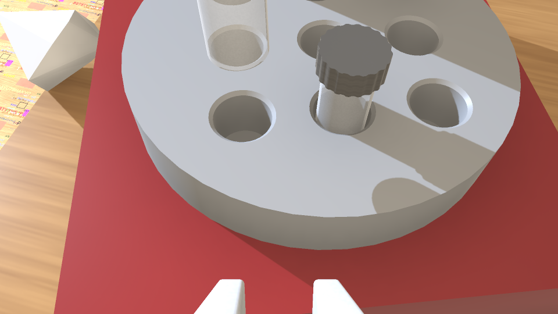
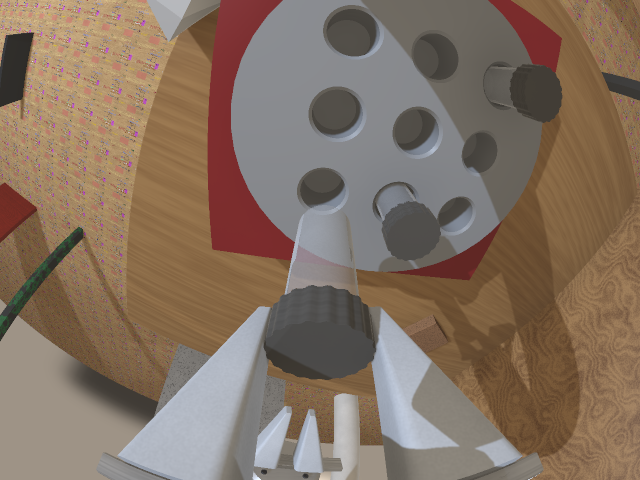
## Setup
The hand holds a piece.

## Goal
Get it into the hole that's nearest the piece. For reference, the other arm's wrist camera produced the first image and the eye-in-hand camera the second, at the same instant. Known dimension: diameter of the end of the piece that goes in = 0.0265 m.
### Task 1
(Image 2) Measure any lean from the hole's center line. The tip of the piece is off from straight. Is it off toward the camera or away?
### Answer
away
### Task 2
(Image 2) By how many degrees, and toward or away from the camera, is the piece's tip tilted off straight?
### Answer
2 degrees, away from the camera.
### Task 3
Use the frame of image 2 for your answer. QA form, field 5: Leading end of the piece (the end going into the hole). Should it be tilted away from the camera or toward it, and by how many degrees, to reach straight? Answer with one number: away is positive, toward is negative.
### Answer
-2°
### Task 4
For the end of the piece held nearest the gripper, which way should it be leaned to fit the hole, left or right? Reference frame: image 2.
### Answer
right
